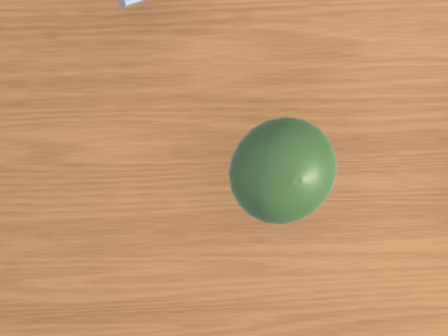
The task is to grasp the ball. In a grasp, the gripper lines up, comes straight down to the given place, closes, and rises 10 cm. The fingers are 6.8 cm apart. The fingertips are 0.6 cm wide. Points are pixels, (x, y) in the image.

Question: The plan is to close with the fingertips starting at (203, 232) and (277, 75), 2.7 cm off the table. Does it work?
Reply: No
